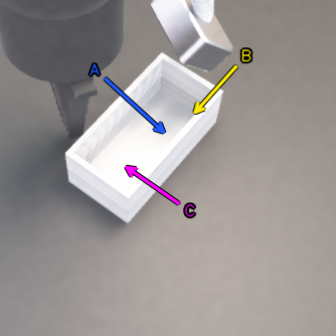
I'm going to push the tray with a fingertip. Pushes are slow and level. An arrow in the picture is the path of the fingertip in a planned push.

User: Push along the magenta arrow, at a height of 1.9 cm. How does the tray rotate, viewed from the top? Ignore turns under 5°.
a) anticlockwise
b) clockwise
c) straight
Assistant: b
